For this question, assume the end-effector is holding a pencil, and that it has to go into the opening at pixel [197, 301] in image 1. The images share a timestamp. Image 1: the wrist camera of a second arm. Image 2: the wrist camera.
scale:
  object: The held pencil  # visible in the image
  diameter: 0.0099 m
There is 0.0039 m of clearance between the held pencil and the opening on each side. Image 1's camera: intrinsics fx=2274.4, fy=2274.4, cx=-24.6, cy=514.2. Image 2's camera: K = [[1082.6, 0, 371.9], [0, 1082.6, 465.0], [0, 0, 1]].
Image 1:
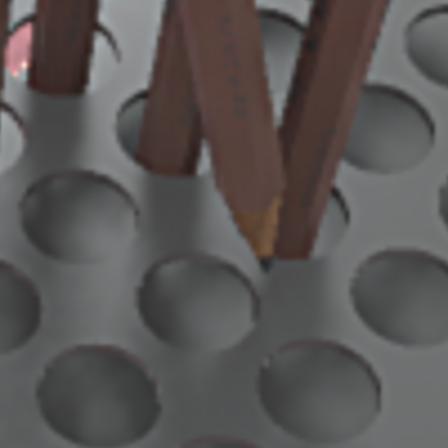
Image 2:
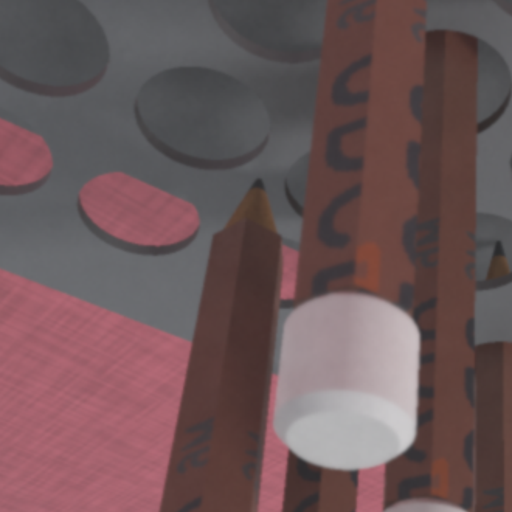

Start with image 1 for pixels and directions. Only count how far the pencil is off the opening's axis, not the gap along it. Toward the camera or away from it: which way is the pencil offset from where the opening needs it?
Away

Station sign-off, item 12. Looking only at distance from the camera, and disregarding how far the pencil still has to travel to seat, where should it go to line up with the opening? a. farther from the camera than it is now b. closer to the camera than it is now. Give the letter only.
b

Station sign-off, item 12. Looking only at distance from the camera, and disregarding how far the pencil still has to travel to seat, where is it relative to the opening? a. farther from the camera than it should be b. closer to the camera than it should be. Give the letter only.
a

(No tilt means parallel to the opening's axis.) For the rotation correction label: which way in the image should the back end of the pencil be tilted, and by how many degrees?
Right, 17°

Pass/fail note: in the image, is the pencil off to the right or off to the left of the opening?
Off to the right

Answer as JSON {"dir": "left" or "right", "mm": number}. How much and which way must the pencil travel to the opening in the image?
{"dir": "left", "mm": 9}
